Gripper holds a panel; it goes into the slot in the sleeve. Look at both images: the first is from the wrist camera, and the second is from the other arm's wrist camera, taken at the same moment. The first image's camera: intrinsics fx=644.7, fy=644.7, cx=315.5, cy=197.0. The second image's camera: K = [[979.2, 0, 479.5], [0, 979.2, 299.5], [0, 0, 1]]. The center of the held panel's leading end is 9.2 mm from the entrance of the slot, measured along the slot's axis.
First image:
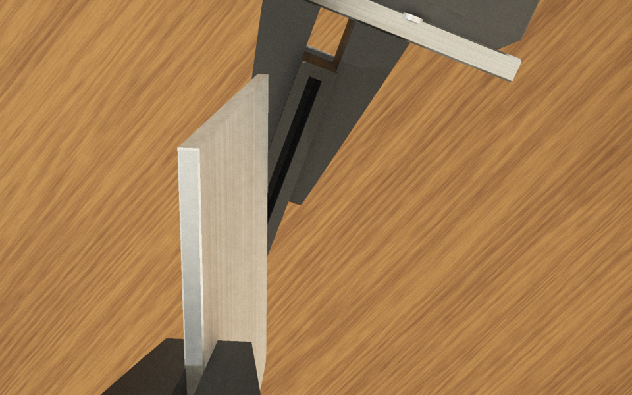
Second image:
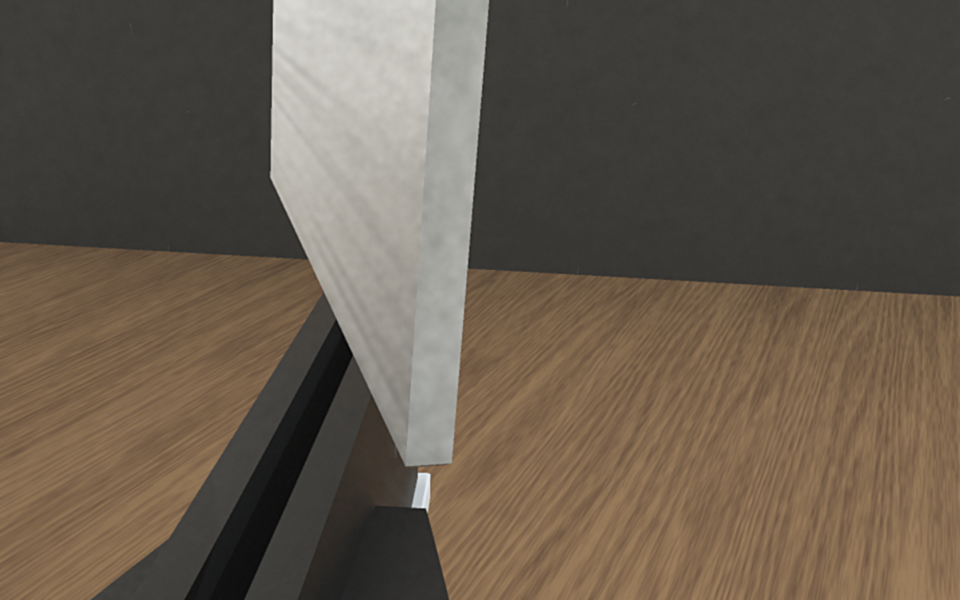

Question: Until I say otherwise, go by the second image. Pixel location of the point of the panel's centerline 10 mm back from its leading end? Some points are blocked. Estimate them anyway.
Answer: [330, 144]
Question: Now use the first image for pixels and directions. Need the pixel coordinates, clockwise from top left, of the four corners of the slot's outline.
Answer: [309, 76], [322, 81], [224, 337], [213, 333]
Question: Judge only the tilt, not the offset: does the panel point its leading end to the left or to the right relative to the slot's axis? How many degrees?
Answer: 2.5° right
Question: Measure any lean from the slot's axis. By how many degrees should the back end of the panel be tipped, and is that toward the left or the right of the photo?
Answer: 2.5°, toward the right.
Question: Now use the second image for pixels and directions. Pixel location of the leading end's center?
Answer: [325, 267]
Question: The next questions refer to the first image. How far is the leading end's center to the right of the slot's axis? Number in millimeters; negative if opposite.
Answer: 0.0
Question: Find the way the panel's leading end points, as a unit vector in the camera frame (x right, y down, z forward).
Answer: [0.03, -0.29, 0.96]
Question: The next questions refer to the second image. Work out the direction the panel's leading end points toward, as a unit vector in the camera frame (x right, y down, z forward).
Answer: [-0.08, 0.95, 0.31]
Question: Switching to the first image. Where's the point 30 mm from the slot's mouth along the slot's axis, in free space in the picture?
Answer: [255, 262]
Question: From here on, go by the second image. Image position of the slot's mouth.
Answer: [327, 370]
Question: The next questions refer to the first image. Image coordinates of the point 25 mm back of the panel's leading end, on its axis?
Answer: [248, 269]
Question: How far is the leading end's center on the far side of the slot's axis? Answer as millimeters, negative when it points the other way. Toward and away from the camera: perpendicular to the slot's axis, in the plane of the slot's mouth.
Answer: -0.2
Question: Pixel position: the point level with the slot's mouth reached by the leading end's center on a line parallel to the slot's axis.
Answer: [264, 213]
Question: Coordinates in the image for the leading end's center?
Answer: [262, 226]
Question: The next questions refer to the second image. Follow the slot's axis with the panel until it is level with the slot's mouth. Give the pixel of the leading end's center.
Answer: [327, 371]
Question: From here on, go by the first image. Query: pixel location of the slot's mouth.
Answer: [264, 214]
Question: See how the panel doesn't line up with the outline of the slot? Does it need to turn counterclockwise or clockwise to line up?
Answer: clockwise
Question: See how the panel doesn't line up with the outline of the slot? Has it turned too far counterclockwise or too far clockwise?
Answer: counterclockwise
